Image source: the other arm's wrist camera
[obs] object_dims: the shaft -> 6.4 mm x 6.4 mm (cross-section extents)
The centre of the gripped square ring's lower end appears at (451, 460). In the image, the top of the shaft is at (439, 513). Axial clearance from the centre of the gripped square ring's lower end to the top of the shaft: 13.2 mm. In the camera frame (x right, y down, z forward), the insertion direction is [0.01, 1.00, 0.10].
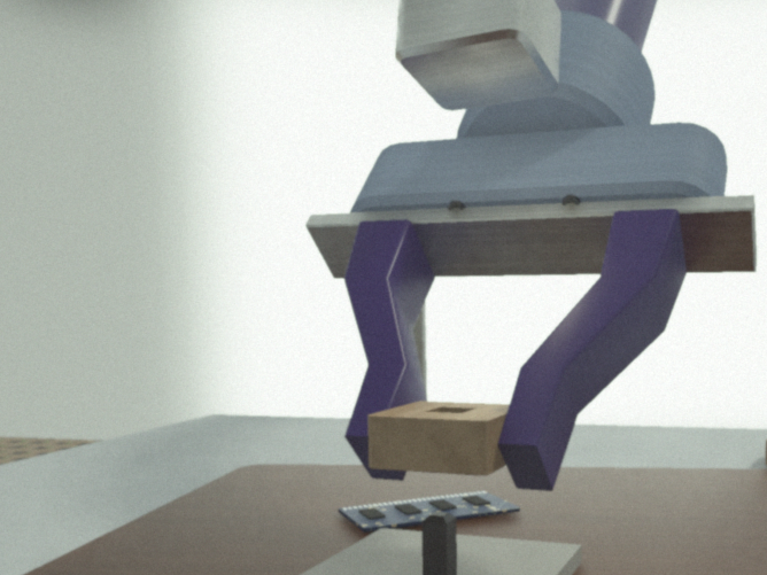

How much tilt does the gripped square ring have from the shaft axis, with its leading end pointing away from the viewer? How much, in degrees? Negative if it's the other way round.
0
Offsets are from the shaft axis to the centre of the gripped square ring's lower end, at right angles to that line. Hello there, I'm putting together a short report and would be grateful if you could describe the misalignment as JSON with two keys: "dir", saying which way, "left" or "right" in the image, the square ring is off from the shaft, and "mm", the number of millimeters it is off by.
{"dir": "right", "mm": 3}
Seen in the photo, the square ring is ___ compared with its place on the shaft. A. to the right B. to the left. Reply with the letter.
A
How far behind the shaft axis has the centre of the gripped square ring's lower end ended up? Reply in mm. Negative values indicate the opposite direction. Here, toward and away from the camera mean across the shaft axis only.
-1
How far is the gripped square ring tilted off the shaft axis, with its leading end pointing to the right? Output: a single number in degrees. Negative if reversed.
0
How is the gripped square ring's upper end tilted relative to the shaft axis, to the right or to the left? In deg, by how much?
0 degrees
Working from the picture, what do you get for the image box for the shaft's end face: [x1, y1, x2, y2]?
[429, 511, 448, 516]
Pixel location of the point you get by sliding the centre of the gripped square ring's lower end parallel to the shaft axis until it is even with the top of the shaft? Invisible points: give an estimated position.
(452, 514)
